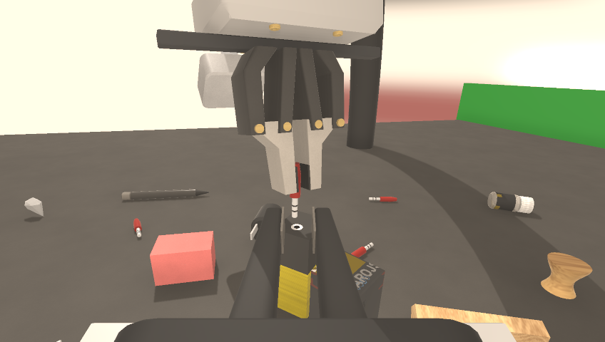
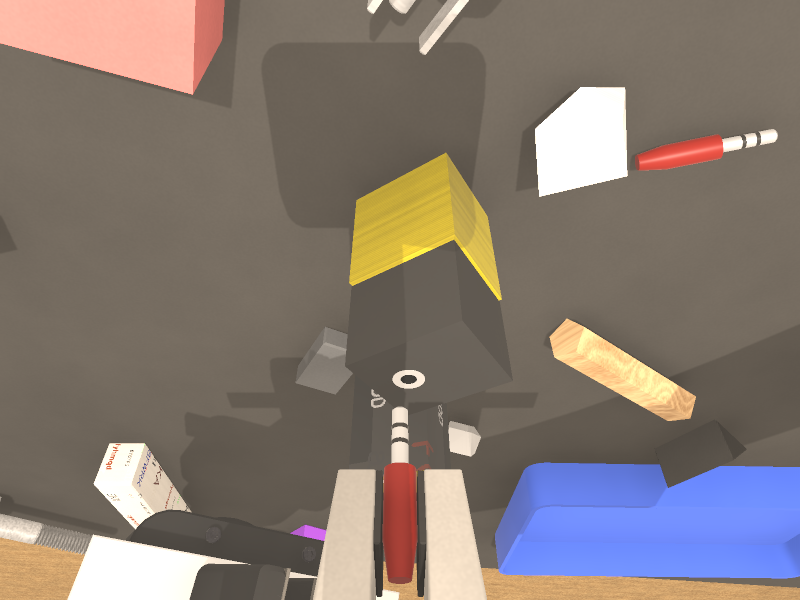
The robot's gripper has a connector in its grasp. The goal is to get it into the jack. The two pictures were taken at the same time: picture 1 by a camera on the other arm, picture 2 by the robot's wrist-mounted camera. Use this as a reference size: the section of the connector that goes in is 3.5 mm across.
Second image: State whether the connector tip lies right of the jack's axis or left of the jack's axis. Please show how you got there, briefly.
Tip at (400, 409), jack at (408, 379)
Gap along the axis ≈ 7.7 mm
Pushed straight in, it lands at (400, 380)
Its miss has a component of 8.8 px left
Scale that way ≈ 4.37 px/mm
Offset = 8.8 / 4.37 = 2.0 mm
Answer: Left
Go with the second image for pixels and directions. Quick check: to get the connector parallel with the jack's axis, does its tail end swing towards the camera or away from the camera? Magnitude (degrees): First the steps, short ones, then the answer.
Tip at (400, 409)
30 mm back along its center line: (400, 552)
If it were straight, that would be at (400, 552)
The difference has a component of 0.0 px away from the camera
At about 1.87 px/mm, that's 0.0 / 1.87 = 0.0 mm
Its tail end leans asin(0.0 / 30) = 0° that way
Answer: 0 degrees
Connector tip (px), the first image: (294, 217)
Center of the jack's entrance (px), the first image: (296, 227)
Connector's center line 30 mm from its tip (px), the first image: (295, 170)
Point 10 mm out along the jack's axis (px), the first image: (297, 212)
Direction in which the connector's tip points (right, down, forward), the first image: [-0.02, 0.94, 0.35]
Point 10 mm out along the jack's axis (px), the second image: (409, 417)
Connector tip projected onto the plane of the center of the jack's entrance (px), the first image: (294, 228)
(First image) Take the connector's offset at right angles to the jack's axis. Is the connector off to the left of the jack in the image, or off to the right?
It's off to the left.
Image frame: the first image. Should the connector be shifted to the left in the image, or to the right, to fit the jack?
It should be shifted to the right.
